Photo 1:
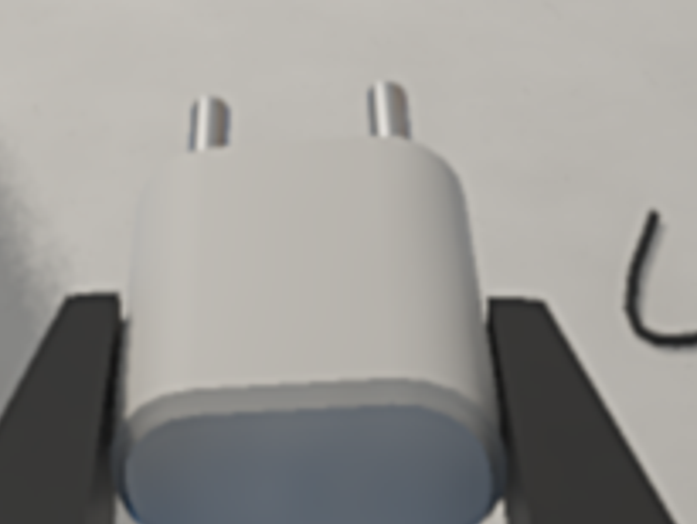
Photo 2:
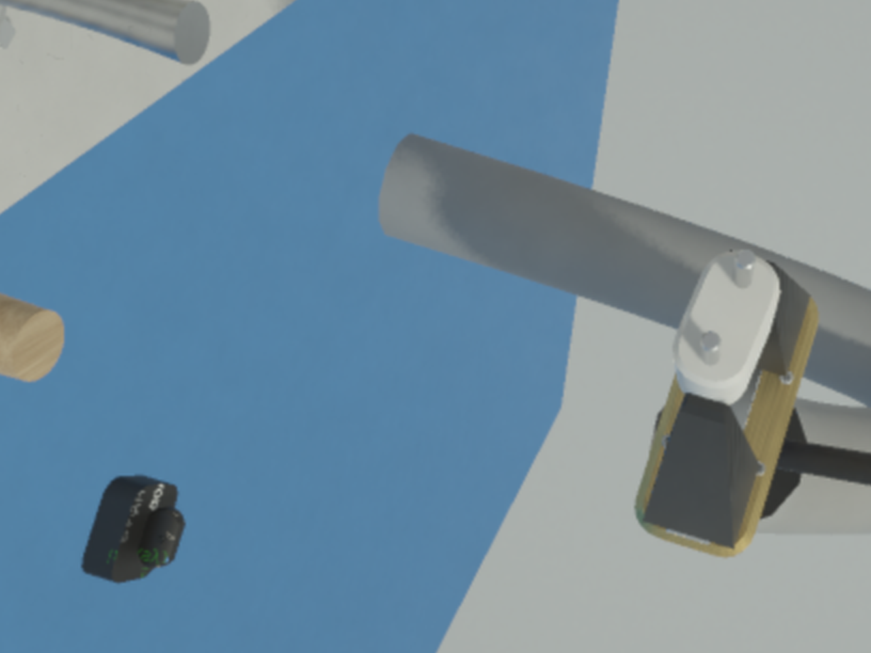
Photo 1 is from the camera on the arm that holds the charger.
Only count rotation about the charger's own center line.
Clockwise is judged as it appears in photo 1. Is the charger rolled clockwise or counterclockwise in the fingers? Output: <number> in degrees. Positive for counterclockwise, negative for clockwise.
5
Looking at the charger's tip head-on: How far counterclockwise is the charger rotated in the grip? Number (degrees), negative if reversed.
-5
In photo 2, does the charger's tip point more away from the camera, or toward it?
toward
